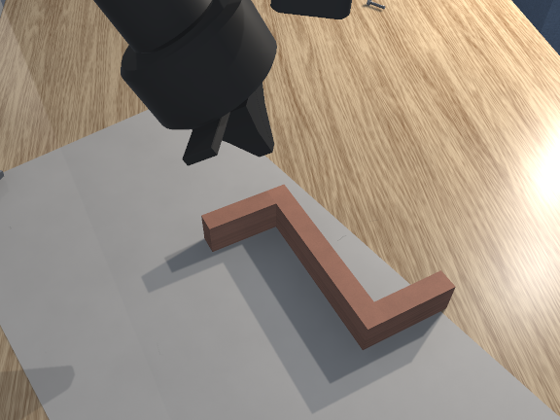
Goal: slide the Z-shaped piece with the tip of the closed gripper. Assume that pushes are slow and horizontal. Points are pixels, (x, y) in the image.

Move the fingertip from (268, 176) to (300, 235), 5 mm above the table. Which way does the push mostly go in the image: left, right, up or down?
down

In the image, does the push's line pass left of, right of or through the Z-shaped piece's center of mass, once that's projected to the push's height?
Through it

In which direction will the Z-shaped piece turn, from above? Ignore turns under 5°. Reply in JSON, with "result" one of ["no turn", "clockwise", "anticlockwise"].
{"result": "no turn"}
